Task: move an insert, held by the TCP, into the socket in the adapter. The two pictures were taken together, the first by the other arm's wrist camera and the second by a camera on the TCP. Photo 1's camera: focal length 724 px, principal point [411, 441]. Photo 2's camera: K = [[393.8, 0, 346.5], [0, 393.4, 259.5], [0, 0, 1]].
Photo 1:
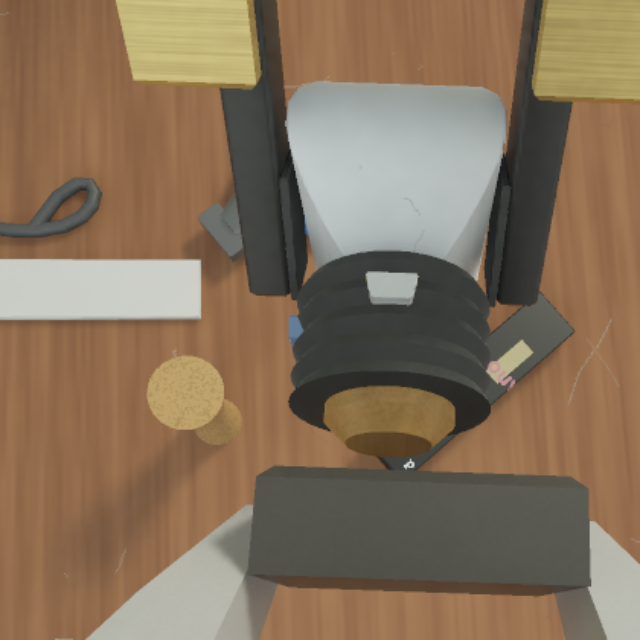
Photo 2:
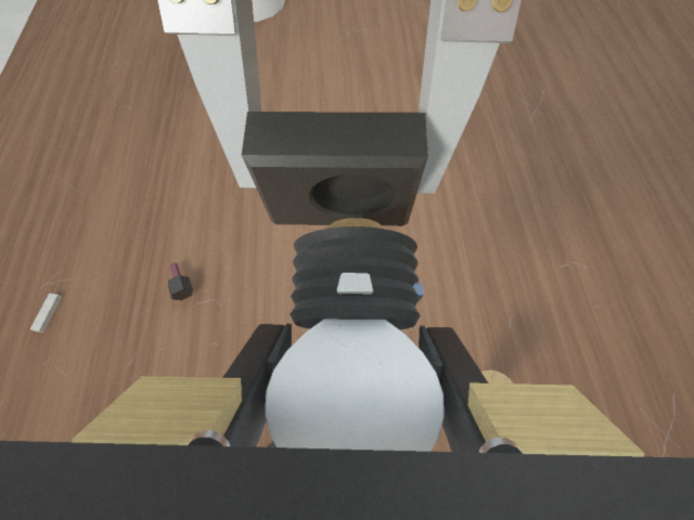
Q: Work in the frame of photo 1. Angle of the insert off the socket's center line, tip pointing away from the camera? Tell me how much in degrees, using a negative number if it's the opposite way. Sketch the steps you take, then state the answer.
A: Tip at [388, 445]
50 mm back along its center line: [397, 202]
If it were straight, that would be at [399, 193]
The difference has a component of 8.5 px further from the camera
At about 2.92 px/mm, that's 8.5 / 2.92 = 2.9 mm
Its back end leans asin(2.9 / 50) = 3° that way, so its tip points nearer to the camera
Final answer: -3
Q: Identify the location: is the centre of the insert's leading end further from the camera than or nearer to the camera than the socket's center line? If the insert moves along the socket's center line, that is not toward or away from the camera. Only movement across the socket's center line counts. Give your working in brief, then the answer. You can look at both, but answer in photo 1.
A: Photo 1: tip at [388, 445], socket at [390, 489]
Photo 2: tip at [355, 228], socket at [353, 198]
Let g be the gap along the axis, d the offset away from photo 1's camera, and s the offset to the right in photo 1
s ≈ -0.6 mm
In photo 1 it looks 7.8 mm out along the axis: 0.98 g - 0.18 d = 7.8
In photo 2 it looks 8.6 mm out along the axis: 0.87 g + 0.49 d + 0.02 s = 8.6
Solving: g = 8.4 mm, d = 2.6 mm
Final answer: Further
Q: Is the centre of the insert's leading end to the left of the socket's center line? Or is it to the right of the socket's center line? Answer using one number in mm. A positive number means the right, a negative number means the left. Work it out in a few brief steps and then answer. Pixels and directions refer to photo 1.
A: Tip at [388, 445], socket at [390, 489]
Gap along the axis ≈ 8.4 mm
Pushed straight in, it lands at [386, 492]
Its miss has a component of 3.7 px to the left
Scale that way ≈ 5.84 px/mm
Offset = 3.7 / 5.84 = 0.6 mm
Final answer: -0.6
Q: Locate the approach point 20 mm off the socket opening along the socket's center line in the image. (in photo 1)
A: [395, 377]
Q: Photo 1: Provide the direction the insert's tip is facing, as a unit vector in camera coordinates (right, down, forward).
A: [-0.03, 0.95, -0.30]
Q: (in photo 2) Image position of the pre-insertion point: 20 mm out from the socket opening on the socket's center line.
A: [352, 261]
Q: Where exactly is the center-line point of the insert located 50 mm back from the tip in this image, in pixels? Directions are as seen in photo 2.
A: [354, 407]
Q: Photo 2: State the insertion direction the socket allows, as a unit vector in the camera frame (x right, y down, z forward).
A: [0.02, -0.94, 0.35]
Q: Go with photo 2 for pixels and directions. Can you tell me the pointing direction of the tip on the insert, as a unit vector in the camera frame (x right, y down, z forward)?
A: [0.01, -0.96, 0.29]
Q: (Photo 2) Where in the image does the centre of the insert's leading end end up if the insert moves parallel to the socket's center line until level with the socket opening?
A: [355, 203]
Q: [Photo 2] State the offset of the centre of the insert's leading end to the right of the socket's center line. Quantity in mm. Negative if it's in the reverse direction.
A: 0.7
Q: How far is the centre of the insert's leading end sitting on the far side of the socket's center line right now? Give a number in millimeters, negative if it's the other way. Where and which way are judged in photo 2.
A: 2.7
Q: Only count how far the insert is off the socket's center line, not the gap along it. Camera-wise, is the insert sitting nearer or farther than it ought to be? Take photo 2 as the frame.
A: farther
